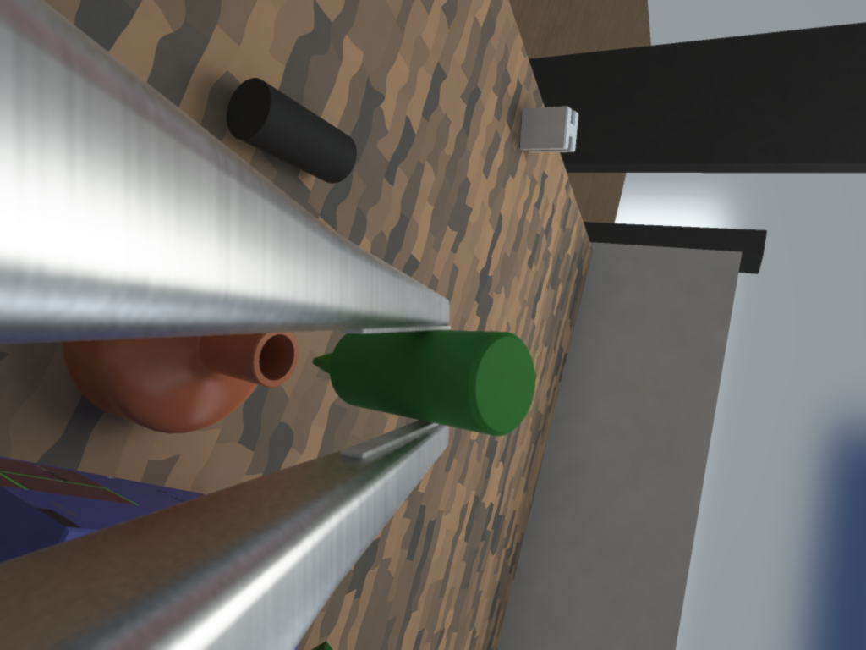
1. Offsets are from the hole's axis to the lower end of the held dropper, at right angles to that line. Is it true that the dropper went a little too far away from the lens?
Yes

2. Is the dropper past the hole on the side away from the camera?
Yes

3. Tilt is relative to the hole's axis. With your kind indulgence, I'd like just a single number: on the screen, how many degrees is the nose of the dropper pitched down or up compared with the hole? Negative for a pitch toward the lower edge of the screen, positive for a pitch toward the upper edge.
-3°

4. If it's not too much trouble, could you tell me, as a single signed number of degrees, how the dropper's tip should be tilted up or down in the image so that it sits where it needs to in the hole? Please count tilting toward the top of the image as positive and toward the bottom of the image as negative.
+3°

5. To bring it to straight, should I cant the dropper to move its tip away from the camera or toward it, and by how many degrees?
Tip toward the camera, 19°

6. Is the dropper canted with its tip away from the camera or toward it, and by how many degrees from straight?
Tip away from the camera, 19°

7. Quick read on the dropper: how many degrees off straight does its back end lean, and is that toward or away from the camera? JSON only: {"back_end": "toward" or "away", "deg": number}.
{"back_end": "toward", "deg": 19}

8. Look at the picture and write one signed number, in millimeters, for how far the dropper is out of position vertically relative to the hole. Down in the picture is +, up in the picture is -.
-1 mm

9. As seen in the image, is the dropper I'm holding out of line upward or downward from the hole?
upward
